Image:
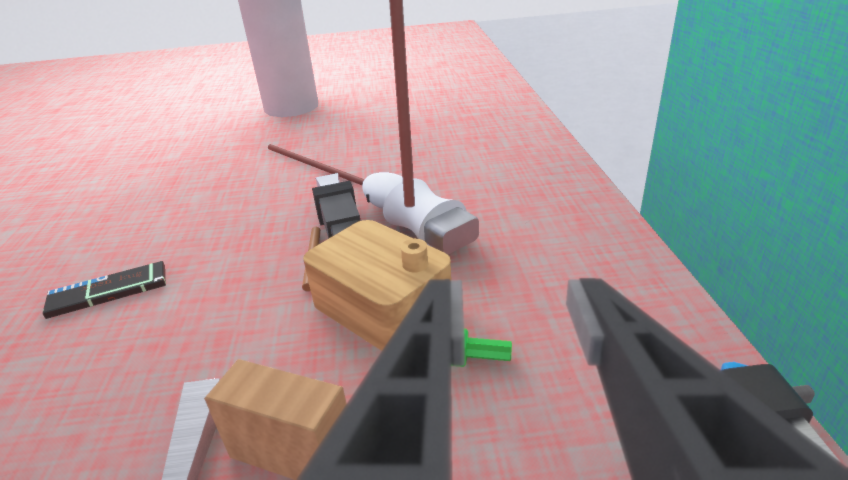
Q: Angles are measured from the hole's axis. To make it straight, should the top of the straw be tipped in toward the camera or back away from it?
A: It should be tipped 2 degrees back away from the camera.

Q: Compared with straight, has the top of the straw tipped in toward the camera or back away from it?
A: It has tipped 2 degrees in toward the camera.

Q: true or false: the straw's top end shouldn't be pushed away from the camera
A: false

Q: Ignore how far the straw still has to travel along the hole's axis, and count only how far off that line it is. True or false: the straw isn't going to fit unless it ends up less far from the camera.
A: False

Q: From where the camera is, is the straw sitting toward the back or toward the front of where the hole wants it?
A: front

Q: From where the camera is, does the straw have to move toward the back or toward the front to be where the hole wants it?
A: back
